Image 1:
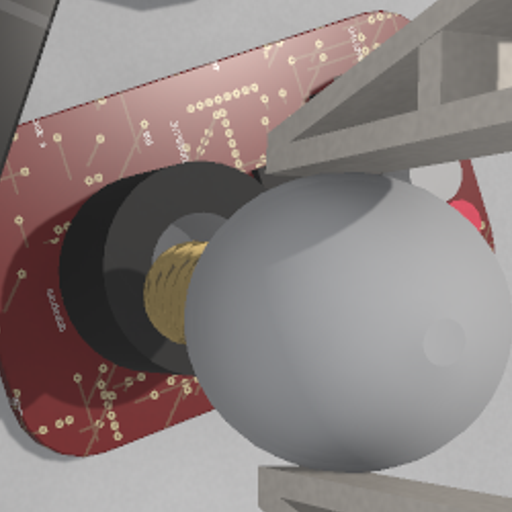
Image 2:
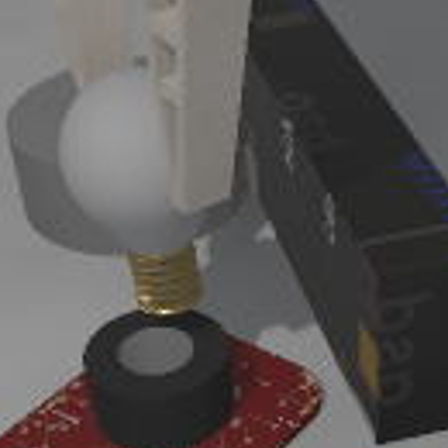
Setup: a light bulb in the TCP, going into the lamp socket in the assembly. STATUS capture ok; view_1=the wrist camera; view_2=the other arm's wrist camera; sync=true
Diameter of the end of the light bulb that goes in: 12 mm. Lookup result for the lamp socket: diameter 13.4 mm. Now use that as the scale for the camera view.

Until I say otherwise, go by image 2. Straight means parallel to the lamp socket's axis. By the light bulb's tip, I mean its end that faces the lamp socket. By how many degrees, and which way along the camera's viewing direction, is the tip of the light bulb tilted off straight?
7° toward the camera
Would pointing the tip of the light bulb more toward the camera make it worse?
Yes
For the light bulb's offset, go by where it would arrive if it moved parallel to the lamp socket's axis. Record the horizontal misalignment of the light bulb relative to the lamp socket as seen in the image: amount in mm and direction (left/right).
3.9 mm right
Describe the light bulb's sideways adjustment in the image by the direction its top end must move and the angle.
Right, 2°
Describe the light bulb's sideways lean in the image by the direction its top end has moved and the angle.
Left, 2°
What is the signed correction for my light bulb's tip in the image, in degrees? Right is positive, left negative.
-2°
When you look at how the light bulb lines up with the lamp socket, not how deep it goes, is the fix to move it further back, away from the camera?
No
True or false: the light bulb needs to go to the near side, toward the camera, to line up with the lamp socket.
True
